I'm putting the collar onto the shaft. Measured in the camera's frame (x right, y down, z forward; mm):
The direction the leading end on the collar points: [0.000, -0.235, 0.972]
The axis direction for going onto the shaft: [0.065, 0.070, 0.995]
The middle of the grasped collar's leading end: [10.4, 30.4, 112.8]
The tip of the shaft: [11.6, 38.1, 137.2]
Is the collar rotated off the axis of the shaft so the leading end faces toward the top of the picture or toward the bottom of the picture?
up

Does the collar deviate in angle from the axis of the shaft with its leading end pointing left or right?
left

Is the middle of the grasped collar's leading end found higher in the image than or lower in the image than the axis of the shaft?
higher

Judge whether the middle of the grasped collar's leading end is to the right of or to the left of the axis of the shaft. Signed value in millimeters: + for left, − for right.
-0.4
